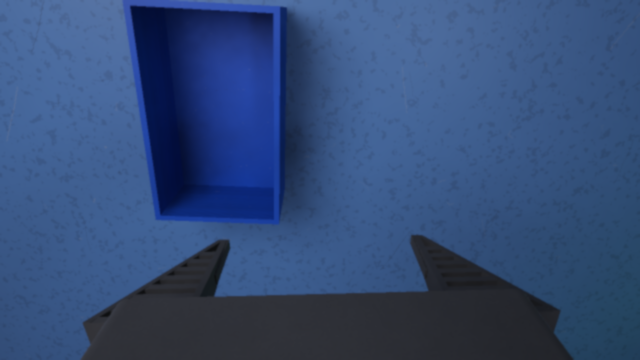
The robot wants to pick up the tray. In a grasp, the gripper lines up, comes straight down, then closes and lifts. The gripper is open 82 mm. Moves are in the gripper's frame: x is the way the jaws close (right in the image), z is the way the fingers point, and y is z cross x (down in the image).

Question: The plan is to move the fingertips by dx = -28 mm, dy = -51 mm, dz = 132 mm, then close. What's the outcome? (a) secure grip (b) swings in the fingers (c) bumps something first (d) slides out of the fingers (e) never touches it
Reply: a

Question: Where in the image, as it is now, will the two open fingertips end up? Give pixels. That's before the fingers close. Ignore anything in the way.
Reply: (220, 81) and (334, 78)

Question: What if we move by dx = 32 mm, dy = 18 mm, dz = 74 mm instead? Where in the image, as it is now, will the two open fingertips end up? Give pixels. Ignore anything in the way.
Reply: (305, 202) and (430, 199)

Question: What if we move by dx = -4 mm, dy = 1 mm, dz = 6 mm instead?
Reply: (224, 238) and (399, 234)
